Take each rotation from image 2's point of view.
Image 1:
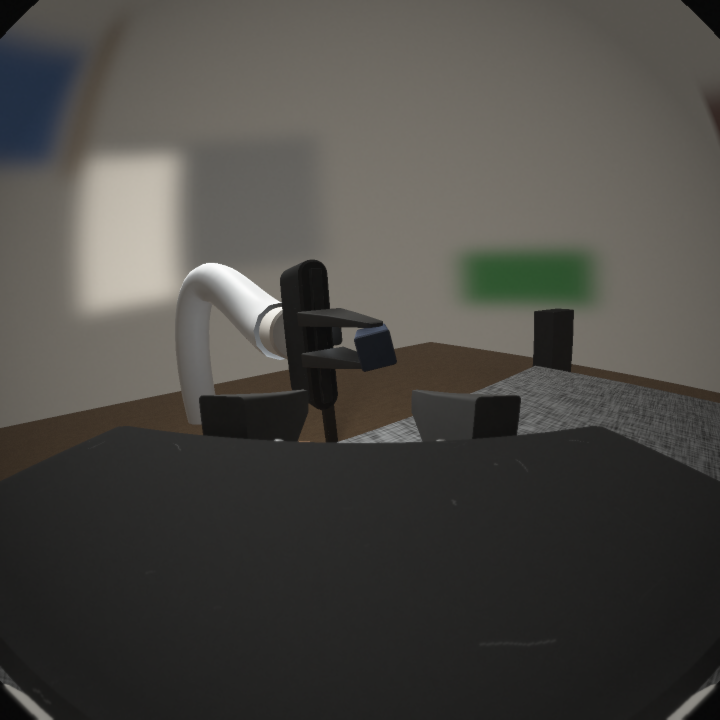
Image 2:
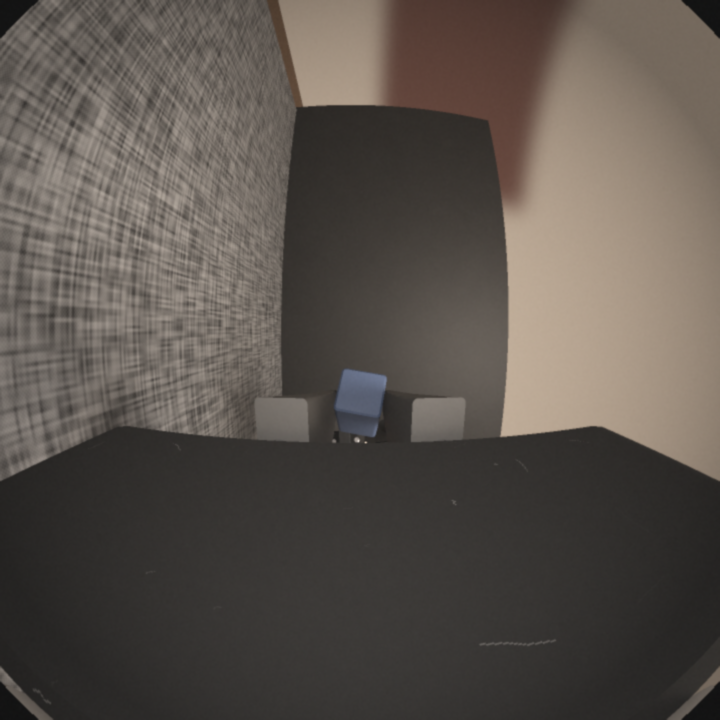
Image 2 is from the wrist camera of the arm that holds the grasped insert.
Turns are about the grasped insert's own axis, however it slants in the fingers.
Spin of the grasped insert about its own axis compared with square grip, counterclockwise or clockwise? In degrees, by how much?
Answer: 10.6° clockwise
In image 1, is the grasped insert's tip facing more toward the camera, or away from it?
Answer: toward
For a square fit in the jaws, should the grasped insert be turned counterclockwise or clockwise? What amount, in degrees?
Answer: 10.6° counterclockwise
